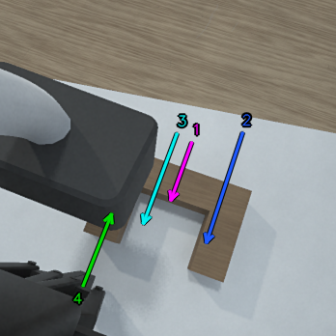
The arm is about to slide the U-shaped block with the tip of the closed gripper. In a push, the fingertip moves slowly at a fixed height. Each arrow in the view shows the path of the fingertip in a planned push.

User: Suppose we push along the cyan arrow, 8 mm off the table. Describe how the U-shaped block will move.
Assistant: It slides, and turns counterclockwise by about 35° (seen from above).
